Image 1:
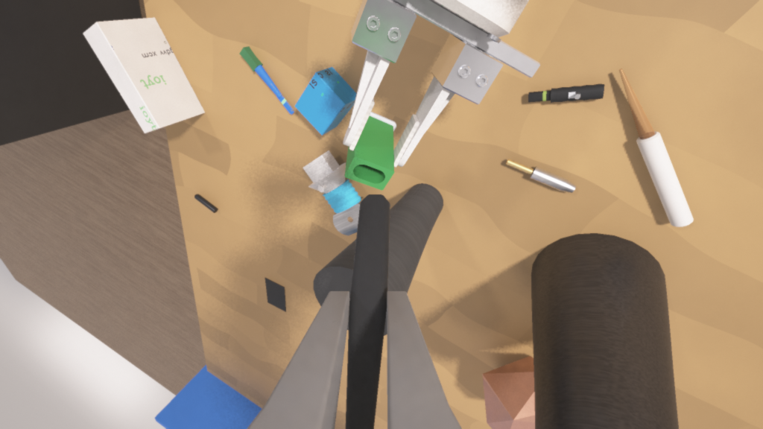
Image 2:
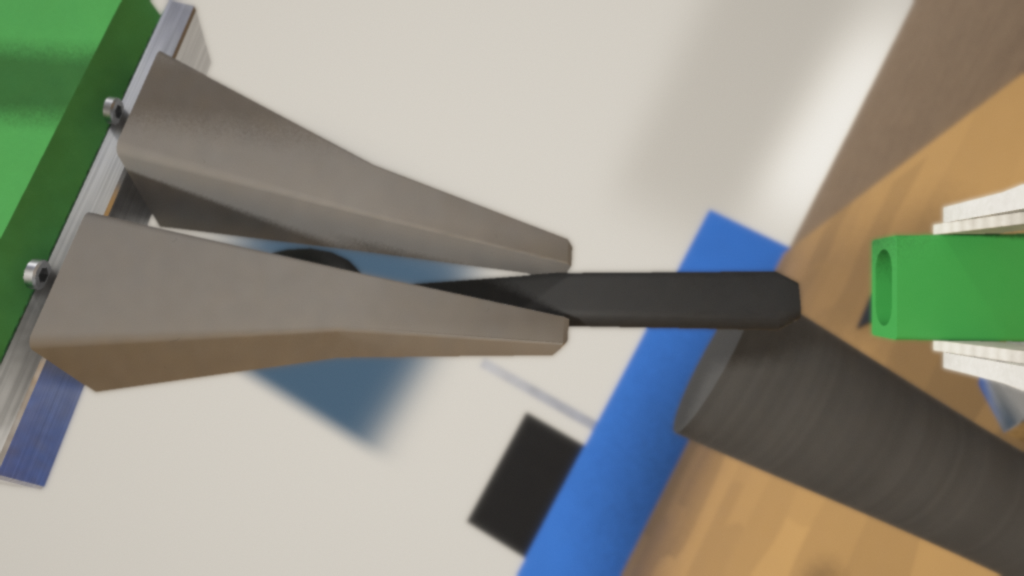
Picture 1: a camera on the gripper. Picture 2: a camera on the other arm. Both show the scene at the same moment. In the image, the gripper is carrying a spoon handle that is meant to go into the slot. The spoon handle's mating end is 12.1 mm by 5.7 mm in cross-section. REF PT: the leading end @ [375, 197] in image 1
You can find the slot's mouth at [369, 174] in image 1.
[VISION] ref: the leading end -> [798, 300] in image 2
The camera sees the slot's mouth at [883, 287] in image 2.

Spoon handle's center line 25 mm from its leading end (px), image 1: [372, 248]
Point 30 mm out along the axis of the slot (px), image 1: [366, 225]
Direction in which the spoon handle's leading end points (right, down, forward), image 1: [0.03, -0.77, 0.64]
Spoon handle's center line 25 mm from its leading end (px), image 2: [664, 299]
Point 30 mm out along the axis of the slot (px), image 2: [718, 287]
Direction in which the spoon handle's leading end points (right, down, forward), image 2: [0.96, 0.00, -0.27]
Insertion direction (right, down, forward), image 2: [0.98, 0.00, -0.21]
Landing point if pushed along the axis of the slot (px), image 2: [887, 300]
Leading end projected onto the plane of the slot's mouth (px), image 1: [376, 172]

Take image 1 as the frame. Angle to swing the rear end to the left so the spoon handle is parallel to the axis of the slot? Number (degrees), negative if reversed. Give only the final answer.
-1

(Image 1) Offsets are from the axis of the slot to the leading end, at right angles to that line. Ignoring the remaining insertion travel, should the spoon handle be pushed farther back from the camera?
Yes.

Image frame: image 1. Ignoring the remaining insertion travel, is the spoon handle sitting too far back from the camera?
No.

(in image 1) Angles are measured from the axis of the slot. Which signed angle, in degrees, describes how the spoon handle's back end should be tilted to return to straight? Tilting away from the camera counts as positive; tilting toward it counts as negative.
-4°

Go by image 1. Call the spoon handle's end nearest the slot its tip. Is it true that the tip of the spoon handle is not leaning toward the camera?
No

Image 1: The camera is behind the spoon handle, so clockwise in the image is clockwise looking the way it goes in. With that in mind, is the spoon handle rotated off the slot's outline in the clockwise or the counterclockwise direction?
It's rotated off in the counterclockwise direction.

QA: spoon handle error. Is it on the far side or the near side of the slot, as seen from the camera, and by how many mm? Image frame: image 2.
Near side, 2 mm

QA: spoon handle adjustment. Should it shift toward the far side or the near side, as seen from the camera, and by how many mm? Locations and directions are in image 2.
Far side, 2 mm
